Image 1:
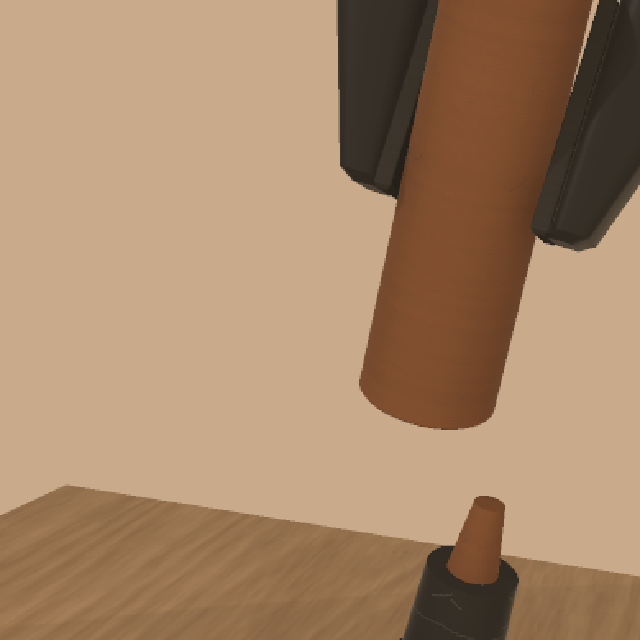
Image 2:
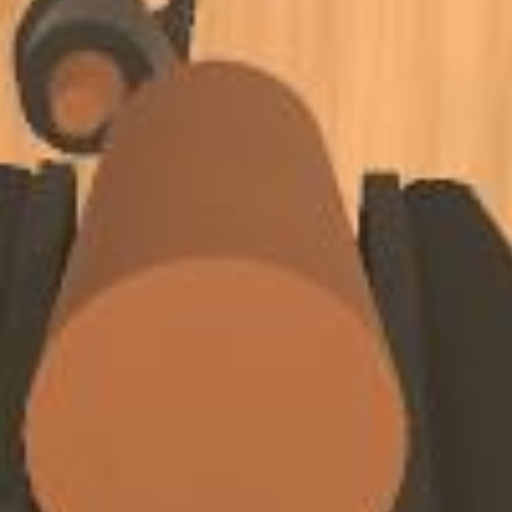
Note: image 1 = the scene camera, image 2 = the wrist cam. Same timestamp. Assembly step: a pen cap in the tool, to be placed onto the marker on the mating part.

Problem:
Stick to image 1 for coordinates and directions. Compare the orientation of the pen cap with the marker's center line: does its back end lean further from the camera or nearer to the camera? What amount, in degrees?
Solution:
2° nearer

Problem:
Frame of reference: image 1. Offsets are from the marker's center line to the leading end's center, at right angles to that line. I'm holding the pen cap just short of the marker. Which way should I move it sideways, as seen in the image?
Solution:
Right.

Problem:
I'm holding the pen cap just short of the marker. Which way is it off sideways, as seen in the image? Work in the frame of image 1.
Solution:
Left.

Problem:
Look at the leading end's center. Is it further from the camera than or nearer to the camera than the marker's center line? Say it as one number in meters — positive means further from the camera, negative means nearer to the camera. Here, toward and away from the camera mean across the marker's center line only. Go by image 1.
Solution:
0.003

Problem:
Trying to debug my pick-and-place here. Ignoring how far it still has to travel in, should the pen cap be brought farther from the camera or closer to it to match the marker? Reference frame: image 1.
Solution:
Closer

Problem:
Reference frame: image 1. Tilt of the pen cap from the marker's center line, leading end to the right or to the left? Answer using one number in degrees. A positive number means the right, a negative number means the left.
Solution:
1
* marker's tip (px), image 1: (489, 503)
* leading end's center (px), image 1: (426, 396)
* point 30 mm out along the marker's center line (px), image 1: (554, 257)
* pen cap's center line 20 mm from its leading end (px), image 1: (463, 233)
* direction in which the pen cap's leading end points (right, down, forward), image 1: [-0.19, 0.91, 0.38]
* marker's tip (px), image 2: (77, 112)
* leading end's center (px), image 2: (214, 171)
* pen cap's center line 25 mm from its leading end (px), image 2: (214, 270)
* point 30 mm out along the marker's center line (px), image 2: (32, 224)
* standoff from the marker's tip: 0.009 m
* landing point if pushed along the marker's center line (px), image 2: (216, 140)
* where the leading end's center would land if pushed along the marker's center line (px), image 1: (408, 470)

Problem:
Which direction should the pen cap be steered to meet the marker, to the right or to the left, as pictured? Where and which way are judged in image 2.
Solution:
It should be steered to the left.

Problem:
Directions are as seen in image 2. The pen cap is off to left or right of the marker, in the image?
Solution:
Right
